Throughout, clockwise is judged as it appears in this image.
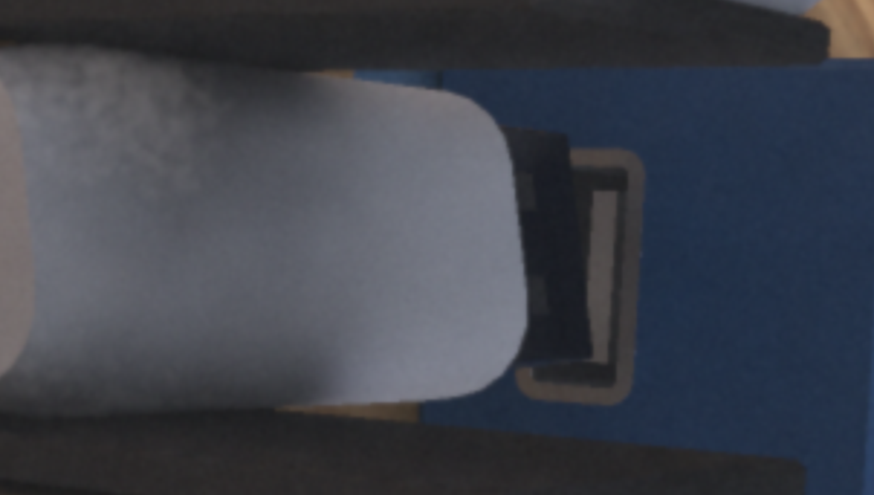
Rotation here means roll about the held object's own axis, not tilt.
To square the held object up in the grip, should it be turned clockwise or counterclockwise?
Clockwise
